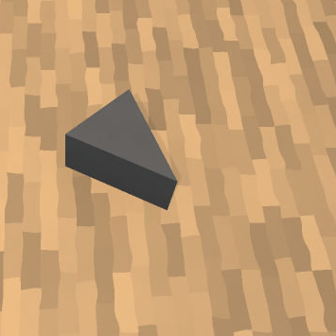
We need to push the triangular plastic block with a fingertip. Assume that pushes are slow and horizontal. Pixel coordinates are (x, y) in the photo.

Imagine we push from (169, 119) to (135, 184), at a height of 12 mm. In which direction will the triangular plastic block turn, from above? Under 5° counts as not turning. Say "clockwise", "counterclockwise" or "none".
clockwise
